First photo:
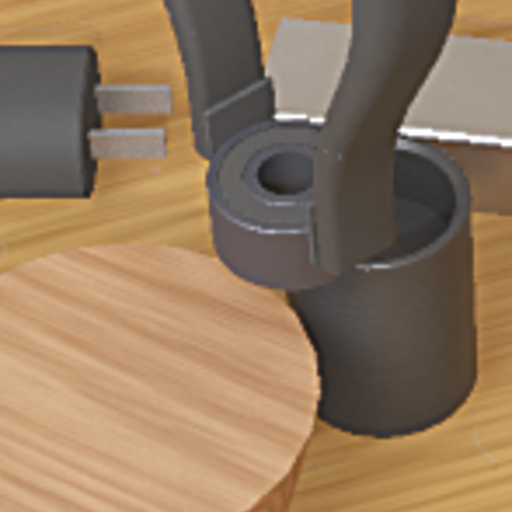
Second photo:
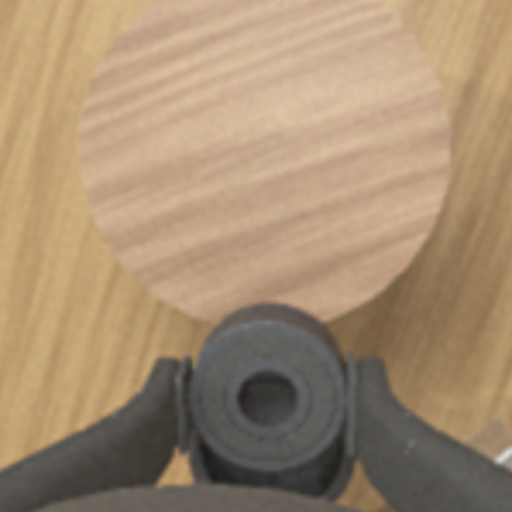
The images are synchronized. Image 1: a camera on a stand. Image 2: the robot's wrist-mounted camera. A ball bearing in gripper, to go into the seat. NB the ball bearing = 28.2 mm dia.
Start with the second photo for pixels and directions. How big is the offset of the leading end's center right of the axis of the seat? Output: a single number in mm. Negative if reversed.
-2
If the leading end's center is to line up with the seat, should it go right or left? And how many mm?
2 mm right
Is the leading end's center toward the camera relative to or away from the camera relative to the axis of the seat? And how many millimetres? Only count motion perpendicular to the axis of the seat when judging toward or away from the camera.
17 mm toward
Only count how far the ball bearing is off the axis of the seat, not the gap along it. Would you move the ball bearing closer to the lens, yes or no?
No
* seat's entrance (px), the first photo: (374, 197)
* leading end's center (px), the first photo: (293, 231)
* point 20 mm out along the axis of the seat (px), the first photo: (368, 115)
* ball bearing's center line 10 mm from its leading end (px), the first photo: (289, 190)
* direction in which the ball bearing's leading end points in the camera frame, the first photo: [0.08, 0.72, 0.68]
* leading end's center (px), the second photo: (270, 374)
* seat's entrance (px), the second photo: (271, 452)
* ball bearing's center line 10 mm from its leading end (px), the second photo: (268, 391)
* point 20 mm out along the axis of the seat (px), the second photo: (267, 495)
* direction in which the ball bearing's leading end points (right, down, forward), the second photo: [0.00, -0.27, 0.96]
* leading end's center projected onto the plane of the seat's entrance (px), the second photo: (271, 369)
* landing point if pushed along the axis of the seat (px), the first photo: (294, 242)
